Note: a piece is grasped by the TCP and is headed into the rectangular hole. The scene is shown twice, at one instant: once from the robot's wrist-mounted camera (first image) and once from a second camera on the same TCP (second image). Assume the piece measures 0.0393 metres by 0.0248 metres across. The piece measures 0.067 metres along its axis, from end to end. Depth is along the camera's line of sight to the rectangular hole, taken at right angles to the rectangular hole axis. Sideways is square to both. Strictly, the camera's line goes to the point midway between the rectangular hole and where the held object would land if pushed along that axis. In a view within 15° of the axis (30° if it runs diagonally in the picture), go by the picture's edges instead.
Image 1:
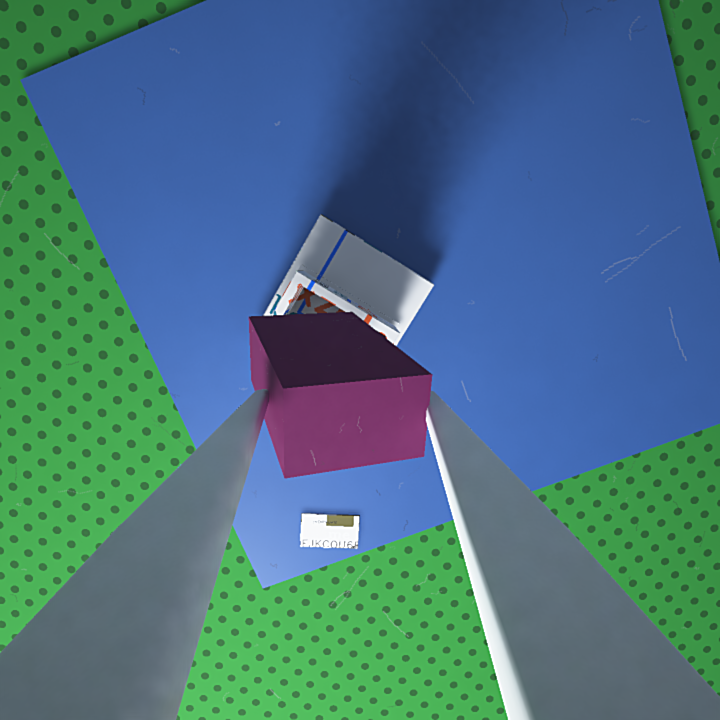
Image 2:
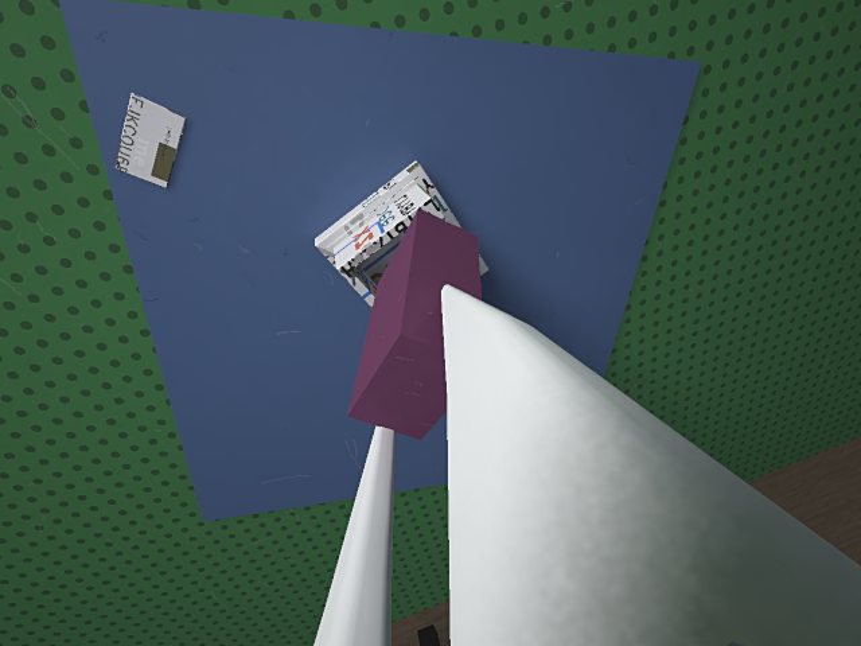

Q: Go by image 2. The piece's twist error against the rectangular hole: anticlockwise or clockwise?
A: The twist error is anticlockwise.
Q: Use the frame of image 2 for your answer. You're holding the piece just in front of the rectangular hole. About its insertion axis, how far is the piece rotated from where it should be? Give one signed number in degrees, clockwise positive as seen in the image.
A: -30°
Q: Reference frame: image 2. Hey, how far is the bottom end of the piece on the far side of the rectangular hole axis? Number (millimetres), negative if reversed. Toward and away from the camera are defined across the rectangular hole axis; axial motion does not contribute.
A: -5
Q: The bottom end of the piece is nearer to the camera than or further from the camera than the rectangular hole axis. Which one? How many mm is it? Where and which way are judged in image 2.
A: 5 mm nearer
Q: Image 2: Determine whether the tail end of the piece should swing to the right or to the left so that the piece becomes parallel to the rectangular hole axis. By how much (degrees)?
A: 20 degrees right
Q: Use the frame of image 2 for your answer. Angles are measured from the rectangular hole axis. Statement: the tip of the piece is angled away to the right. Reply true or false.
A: true
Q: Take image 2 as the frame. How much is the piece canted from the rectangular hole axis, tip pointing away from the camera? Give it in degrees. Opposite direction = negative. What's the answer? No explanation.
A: -4
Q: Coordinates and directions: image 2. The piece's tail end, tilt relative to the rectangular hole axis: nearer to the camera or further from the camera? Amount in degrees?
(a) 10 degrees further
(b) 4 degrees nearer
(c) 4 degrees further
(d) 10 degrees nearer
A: c
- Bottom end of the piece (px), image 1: (302, 345)
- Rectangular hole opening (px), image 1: (327, 338)
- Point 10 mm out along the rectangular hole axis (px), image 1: (326, 342)
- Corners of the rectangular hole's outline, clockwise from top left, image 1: (300, 284), (386, 336), (353, 390), (268, 341)
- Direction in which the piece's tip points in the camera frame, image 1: [-0.33, -0.34, 0.88]
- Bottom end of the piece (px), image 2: (425, 261)
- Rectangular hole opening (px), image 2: (407, 264)
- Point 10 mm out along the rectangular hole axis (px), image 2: (412, 273)
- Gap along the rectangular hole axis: 18 mm
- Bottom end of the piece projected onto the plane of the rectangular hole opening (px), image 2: (415, 246)
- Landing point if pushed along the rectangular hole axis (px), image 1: (306, 338)
